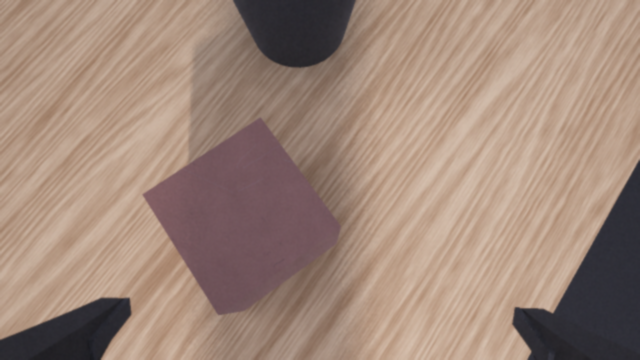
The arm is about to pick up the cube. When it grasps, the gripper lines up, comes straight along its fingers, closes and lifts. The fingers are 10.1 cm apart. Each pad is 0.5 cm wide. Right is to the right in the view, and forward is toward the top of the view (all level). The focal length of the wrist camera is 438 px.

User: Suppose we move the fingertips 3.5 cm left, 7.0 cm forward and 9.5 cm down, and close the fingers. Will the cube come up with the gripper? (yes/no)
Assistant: yes

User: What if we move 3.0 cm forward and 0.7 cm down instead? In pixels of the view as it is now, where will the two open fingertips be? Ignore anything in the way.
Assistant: [152, 201] and [491, 209]
